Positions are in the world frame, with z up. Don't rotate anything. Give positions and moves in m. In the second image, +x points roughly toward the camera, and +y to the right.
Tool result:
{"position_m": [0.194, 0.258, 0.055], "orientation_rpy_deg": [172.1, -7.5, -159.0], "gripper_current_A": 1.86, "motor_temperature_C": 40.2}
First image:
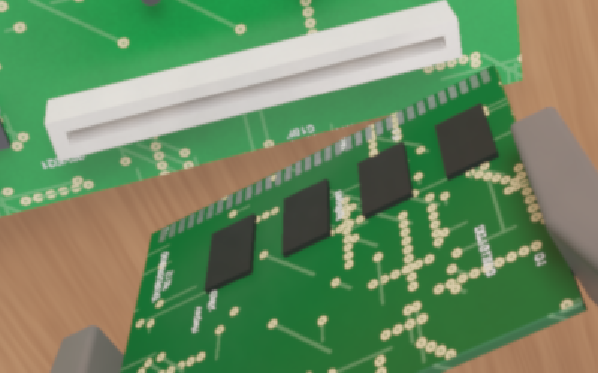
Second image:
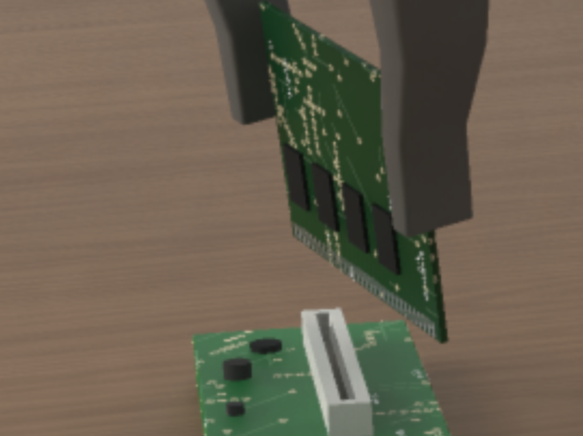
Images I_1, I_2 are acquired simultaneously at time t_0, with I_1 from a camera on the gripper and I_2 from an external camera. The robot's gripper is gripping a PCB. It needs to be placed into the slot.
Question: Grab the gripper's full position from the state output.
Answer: [0.194, 0.258, 0.055]
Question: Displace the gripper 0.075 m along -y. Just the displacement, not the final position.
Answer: [0.000, -0.075, 0.000]
